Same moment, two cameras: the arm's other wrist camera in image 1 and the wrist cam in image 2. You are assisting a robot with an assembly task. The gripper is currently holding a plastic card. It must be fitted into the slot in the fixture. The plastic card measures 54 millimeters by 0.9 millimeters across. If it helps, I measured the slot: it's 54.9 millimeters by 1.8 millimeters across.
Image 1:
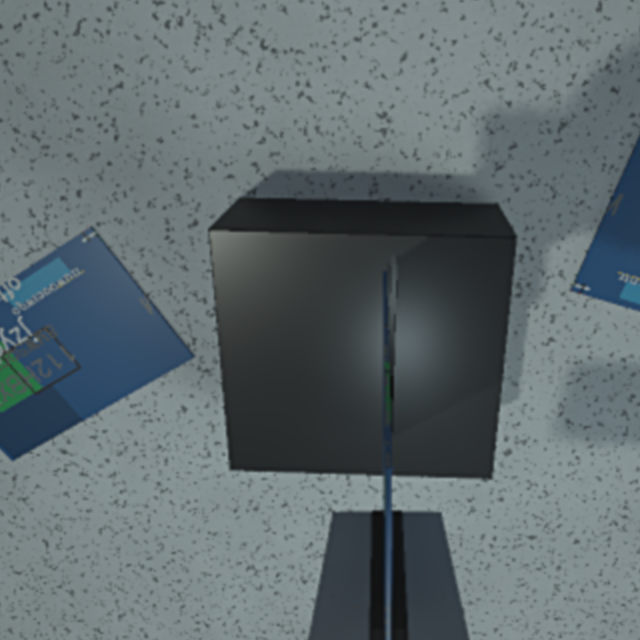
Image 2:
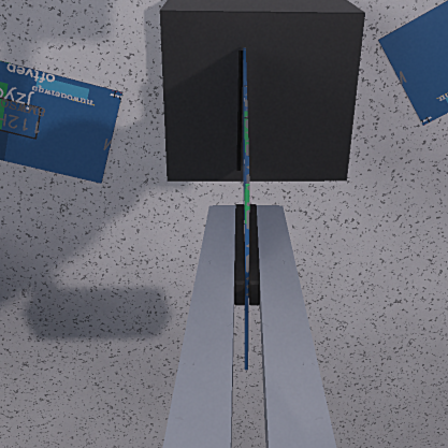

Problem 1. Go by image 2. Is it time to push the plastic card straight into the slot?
No. Move the plastic card 2 mm to the left and 3 mm further from the camera. Then slide it straight in.
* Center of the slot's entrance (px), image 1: (391, 349)
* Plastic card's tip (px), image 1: (384, 364)
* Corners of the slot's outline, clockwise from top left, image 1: (390, 256), (397, 257), (392, 431), (386, 431)
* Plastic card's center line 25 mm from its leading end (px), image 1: (385, 411)
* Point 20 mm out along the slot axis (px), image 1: (390, 385)
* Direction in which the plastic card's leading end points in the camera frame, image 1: [0.00, -0.35, 0.94]
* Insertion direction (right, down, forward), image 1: [0.03, -0.38, 0.92]
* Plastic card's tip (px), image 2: (244, 110)
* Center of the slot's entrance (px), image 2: (239, 113)
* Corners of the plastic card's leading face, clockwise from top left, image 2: (243, 51), (245, 51), (245, 164), (243, 164)
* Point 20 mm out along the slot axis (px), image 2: (241, 136)
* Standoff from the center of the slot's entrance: 3 mm
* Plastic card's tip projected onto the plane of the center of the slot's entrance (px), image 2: (244, 107)
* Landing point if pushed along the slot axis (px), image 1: (385, 358)

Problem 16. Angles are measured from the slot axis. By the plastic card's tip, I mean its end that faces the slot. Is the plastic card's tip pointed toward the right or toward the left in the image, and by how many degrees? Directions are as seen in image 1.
Toward the left, 2°

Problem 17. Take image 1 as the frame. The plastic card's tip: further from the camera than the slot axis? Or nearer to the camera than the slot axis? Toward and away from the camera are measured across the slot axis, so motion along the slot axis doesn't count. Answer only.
Further
